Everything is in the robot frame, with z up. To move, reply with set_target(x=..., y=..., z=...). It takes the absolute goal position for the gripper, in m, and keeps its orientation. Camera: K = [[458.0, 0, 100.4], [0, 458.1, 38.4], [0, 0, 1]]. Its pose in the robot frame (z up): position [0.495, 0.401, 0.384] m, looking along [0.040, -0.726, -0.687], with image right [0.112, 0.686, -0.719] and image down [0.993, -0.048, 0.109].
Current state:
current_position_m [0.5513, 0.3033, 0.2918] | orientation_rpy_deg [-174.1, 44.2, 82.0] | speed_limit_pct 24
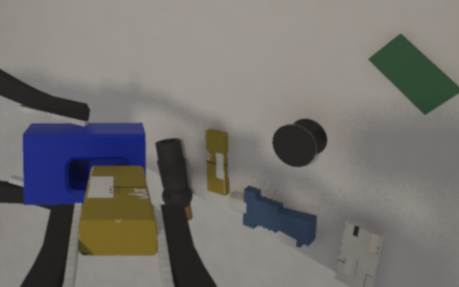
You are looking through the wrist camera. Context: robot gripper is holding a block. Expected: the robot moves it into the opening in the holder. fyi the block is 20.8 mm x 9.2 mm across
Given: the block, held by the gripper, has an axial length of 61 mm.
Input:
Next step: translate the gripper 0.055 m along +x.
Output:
set_target(x=0.6063, y=0.3033, z=0.2918)

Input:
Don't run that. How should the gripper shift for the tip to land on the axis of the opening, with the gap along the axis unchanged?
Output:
set_target(x=0.5506, y=0.2980, z=0.2971)
